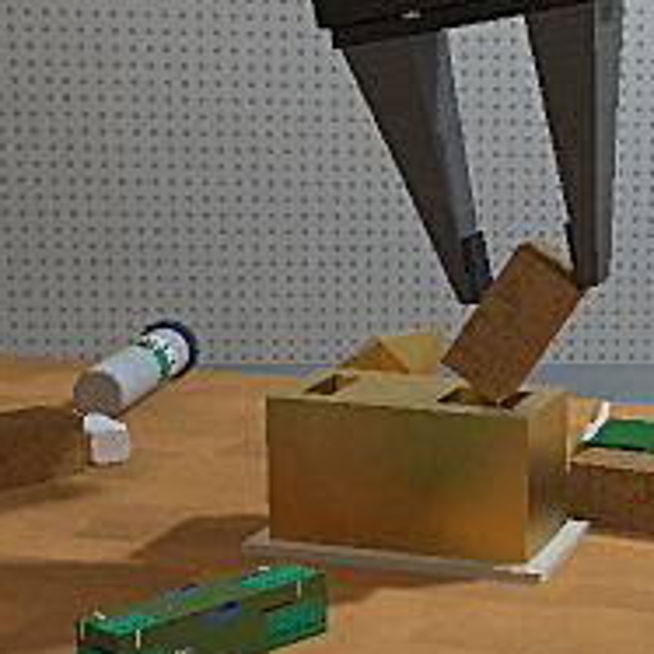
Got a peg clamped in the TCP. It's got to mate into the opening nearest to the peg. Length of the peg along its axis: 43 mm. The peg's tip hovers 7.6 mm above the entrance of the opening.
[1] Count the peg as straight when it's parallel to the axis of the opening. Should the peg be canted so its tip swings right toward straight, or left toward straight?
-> Right
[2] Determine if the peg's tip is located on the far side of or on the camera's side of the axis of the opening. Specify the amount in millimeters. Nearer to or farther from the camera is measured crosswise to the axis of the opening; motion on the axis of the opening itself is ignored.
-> Hard to tell from this view: somewhere between 12.0 mm to the camera's side and 8.0 mm to the far side. A closer look or another angle would help.
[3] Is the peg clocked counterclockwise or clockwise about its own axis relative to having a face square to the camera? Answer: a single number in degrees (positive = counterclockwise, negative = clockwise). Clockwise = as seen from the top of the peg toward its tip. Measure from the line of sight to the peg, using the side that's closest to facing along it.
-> -9.4
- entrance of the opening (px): (484, 397)
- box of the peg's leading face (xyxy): [440, 350, 517, 404]
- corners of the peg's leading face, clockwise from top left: (440, 361), (463, 350), (517, 391), (495, 404)
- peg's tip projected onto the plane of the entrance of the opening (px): (479, 401)
